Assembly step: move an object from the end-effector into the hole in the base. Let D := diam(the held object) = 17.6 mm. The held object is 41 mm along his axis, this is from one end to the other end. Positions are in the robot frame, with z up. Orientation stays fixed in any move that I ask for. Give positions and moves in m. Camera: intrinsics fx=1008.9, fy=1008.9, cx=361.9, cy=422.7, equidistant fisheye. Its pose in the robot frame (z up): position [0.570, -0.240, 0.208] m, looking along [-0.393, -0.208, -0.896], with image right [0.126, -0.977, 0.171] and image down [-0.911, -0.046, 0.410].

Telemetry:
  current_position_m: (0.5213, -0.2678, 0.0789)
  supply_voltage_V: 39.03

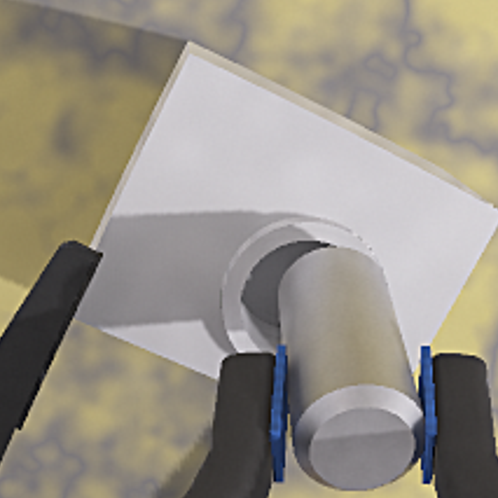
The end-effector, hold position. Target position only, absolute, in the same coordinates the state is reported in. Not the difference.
(0.5213, -0.2678, 0.0789)
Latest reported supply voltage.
39.03 V
